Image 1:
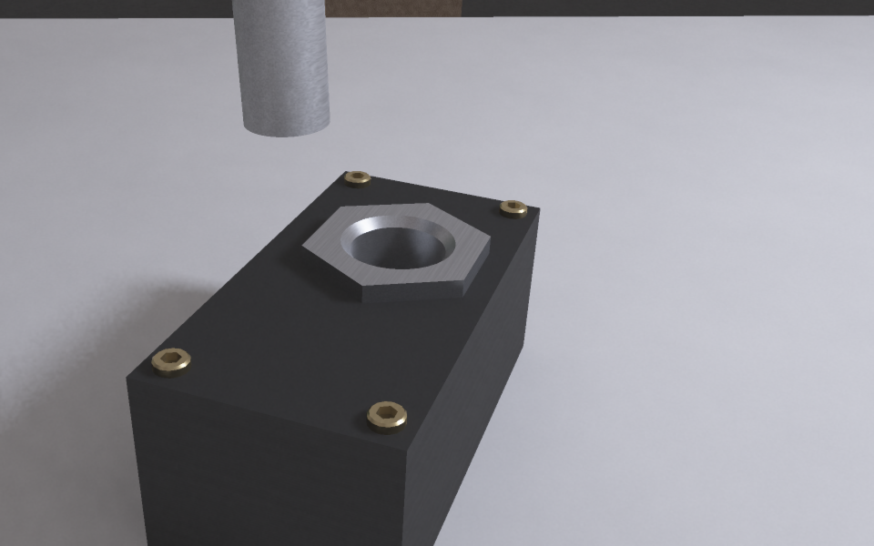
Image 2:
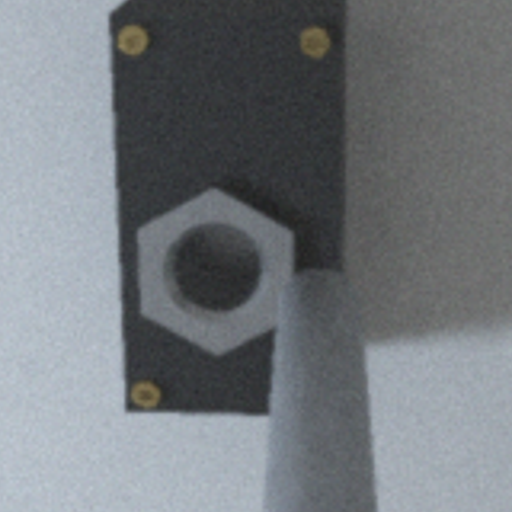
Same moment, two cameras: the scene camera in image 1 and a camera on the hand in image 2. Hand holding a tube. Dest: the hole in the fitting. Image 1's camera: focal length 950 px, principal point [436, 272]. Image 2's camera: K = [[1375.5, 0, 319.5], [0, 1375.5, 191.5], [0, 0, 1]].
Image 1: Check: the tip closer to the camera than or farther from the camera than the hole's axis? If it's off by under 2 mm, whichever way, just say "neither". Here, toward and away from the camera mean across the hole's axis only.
farther
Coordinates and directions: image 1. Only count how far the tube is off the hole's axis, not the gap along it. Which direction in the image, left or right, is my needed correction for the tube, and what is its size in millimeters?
Right, 23.2 mm
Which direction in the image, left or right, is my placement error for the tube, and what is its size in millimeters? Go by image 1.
Left, 23.2 mm
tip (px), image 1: [287, 121]
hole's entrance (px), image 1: [398, 240]
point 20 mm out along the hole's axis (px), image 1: [402, 152]
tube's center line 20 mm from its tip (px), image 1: [280, 23]
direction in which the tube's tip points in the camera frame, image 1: [-0.01, 0.87, 0.49]
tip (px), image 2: [320, 307]
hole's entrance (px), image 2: [216, 273]
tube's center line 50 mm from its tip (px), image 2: [320, 412]
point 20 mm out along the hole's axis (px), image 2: [204, 306]
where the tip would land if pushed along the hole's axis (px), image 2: [324, 270]
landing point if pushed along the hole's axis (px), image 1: [289, 221]
